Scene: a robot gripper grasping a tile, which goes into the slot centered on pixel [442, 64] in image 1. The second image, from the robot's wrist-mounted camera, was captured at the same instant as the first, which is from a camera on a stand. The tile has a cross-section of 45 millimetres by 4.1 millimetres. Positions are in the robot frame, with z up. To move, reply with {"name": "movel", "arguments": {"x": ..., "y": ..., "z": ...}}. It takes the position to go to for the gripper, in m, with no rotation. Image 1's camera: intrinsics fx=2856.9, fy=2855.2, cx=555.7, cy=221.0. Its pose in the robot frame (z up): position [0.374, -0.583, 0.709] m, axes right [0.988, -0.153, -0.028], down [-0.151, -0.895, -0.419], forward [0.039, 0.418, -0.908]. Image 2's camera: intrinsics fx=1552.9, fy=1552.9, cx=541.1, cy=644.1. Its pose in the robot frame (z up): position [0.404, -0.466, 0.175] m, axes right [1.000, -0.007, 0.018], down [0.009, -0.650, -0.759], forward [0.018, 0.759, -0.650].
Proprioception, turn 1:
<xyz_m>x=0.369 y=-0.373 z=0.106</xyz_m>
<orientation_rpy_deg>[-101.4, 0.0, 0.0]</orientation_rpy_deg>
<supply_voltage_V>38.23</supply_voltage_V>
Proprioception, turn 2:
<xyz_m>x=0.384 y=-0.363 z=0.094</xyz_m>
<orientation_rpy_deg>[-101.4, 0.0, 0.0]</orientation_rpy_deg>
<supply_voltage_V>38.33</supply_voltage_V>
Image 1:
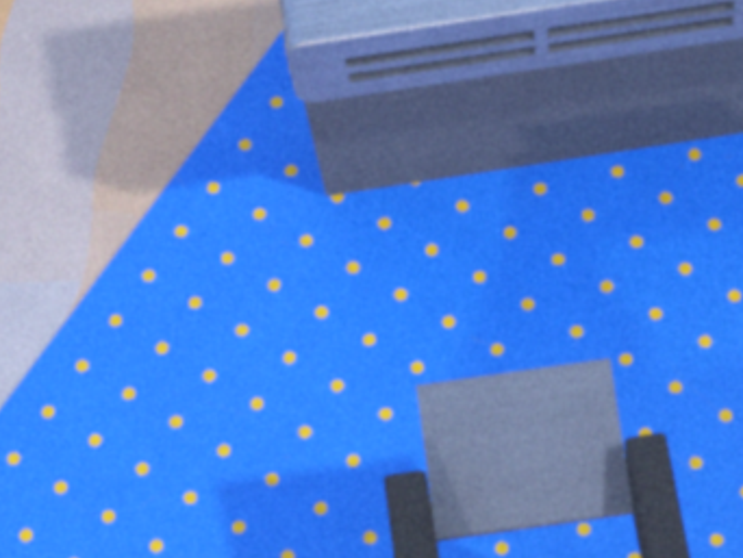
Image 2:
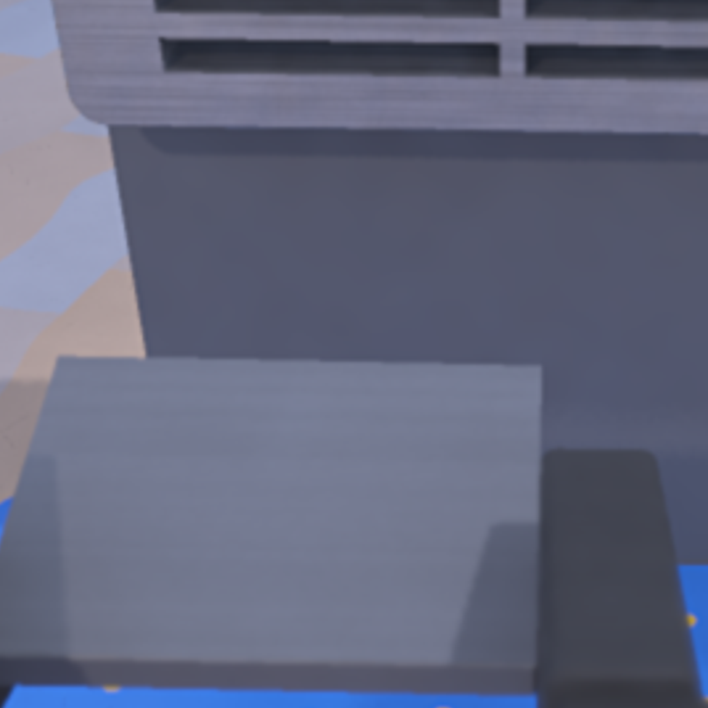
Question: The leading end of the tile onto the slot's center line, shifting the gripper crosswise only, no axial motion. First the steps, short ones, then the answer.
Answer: Now at x=0.384 y=-0.363 z=0.094
Move by x=-0.005 y=0.000 z=0.000
x: 0.384 - 0.005 = 0.379
y: -0.363 + 0.000 = -0.363
z: 0.094 + 0.000 = 0.094
=> {"name": "movel", "arguments": {"x": 0.379, "y": -0.363, "z": 0.094}}

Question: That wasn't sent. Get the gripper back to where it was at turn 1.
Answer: {"name": "movel", "arguments": {"x": 0.369, "y": -0.373, "z": 0.106}}

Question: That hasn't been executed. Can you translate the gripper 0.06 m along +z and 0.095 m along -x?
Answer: {"name": "movel", "arguments": {"x": 0.289, "y": -0.363, "z": 0.154}}
